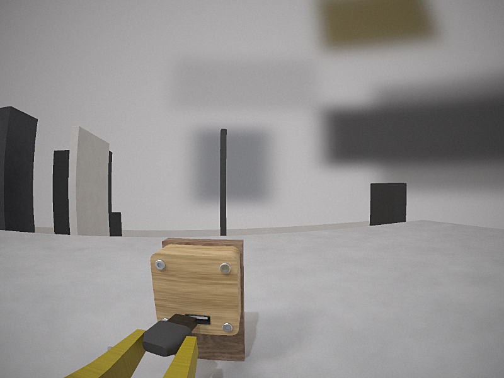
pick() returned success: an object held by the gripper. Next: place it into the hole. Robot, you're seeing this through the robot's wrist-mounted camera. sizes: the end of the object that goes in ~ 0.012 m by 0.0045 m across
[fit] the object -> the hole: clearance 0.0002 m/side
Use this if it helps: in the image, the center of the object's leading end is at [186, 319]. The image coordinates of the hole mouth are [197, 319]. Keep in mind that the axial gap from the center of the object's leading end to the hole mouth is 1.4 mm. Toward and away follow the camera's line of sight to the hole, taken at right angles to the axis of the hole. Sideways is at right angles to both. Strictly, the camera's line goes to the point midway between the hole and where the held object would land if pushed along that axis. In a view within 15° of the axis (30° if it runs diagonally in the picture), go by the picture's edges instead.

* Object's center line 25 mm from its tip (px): [160, 343]
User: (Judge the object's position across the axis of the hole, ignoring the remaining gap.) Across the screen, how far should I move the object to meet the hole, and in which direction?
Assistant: 5.1 mm to the right
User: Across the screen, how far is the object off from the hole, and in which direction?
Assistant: 5.1 mm to the left
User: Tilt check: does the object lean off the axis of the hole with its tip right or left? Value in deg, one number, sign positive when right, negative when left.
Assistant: 11
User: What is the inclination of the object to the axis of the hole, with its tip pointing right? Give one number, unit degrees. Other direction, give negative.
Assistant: 11
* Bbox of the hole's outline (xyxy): [185, 314, 210, 324]
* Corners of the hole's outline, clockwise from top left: [185, 314], [209, 316], [210, 324], [186, 322]
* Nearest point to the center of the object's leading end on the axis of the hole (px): [197, 320]
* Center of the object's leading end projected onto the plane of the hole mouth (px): [187, 317]
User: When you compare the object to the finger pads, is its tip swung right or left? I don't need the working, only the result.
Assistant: Right
